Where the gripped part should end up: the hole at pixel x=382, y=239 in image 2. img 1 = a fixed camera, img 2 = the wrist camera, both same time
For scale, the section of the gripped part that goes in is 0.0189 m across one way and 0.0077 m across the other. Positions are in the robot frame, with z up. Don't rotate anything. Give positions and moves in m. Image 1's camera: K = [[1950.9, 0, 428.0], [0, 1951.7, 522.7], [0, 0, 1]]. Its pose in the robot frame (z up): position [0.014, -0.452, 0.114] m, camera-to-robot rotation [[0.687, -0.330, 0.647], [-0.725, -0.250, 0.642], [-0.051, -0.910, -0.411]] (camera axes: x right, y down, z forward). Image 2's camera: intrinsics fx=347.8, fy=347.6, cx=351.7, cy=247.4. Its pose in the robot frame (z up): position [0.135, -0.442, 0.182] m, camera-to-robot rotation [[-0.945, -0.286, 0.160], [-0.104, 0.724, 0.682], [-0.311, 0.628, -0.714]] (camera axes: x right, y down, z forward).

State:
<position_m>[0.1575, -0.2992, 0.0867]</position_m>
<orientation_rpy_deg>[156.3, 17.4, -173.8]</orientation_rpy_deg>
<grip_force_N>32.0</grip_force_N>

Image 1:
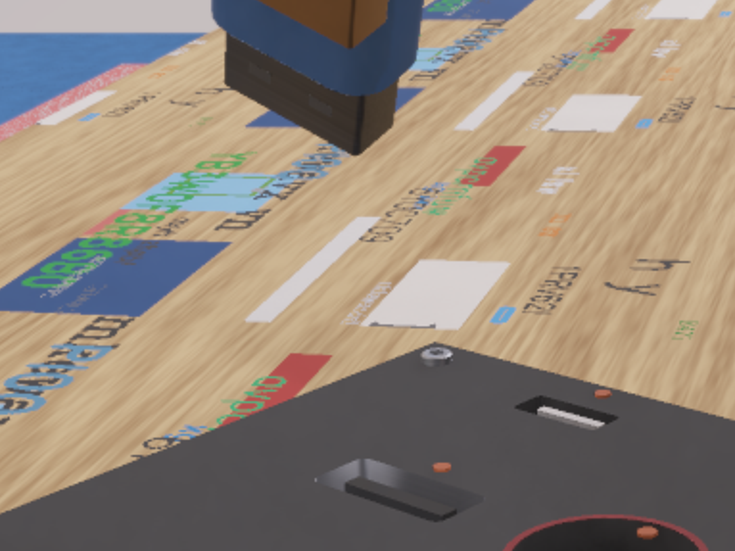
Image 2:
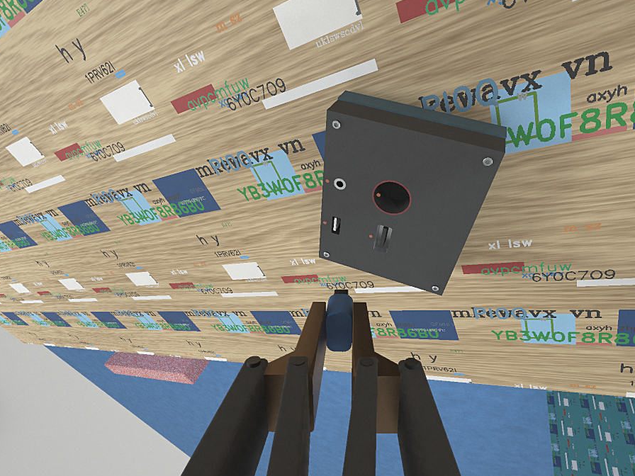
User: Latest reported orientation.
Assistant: [156.3, 17.4, -173.8]
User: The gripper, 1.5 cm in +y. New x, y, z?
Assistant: [0.1575, -0.2842, 0.0867]
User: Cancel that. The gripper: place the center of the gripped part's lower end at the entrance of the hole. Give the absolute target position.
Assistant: [0.1476, -0.3201, 0.0484]
